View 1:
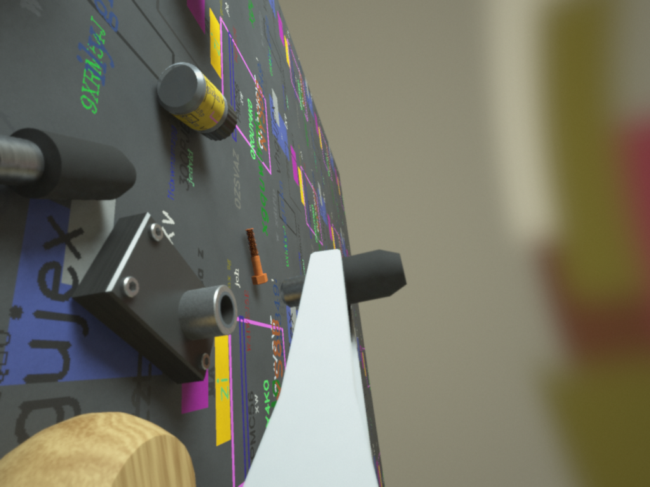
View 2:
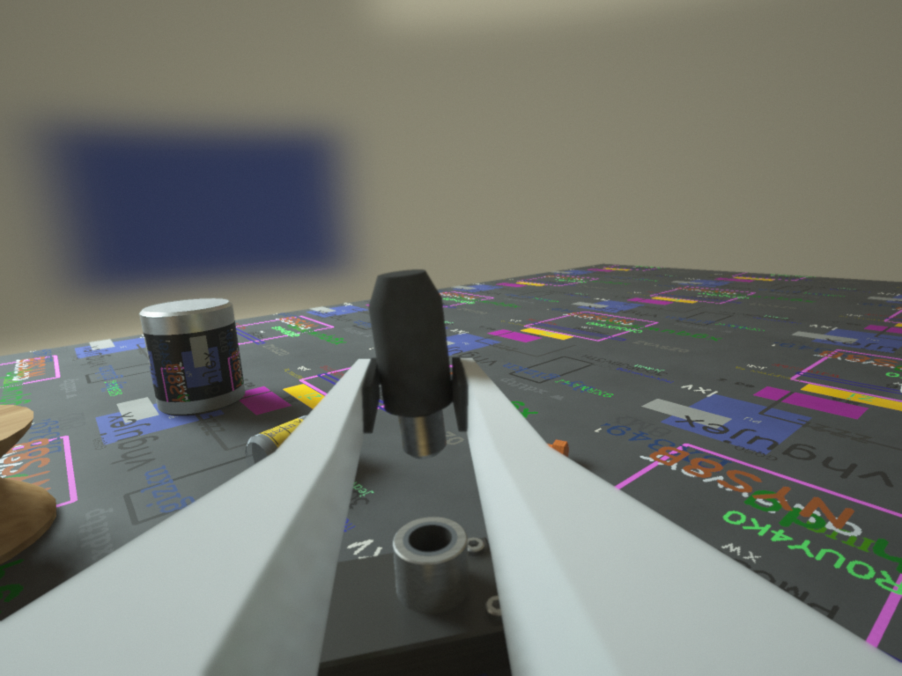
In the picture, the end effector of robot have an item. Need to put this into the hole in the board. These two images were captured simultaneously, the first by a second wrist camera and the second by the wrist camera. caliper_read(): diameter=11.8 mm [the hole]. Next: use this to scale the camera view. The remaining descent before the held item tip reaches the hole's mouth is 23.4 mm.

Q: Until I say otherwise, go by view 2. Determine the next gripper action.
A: Swing the item's back end 4 deg right, pivoting on its tip. Shift the item 3.8 mm closer to the camera. Then slide it straight in.
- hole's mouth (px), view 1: (227,309)
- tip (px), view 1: (284,294)
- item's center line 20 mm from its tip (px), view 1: (332,283)
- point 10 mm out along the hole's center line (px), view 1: (250,305)
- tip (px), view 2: (425,451)
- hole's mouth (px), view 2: (430,538)
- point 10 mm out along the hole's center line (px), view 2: (428,504)
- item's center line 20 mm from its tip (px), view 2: (415,380)
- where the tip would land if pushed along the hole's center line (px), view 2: (429,529)
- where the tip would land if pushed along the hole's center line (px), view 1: (229,302)
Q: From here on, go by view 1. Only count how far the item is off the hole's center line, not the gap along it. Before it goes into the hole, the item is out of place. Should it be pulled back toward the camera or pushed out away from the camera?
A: Pulled back
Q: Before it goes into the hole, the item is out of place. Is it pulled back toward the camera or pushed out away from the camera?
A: Pushed out
